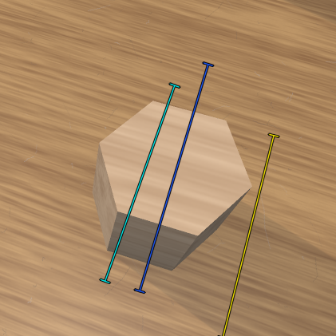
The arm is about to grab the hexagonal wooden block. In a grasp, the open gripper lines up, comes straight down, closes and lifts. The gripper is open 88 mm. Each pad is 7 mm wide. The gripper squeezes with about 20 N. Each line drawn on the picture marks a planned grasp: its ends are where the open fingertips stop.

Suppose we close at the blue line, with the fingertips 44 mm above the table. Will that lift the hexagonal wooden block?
No.
